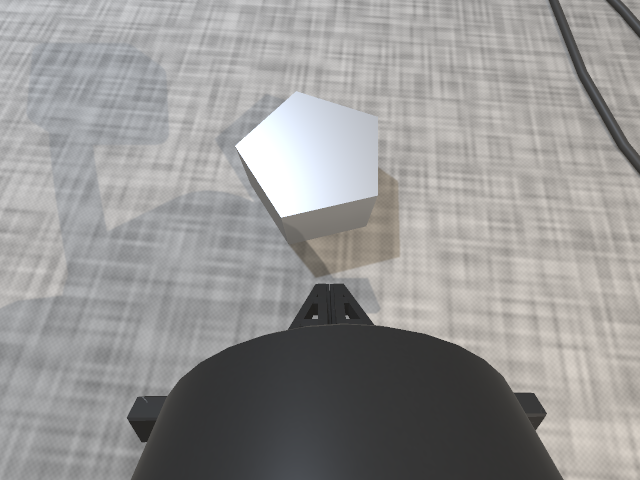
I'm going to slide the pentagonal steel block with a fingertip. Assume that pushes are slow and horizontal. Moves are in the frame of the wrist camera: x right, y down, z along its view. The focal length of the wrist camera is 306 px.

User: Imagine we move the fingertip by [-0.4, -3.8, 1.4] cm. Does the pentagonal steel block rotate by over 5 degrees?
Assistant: No

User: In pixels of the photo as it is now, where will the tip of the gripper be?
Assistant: [319, 195]

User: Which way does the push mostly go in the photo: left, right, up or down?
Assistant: up

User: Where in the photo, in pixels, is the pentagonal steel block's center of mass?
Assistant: [314, 171]

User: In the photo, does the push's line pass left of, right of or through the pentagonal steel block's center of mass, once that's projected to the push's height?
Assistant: Through it
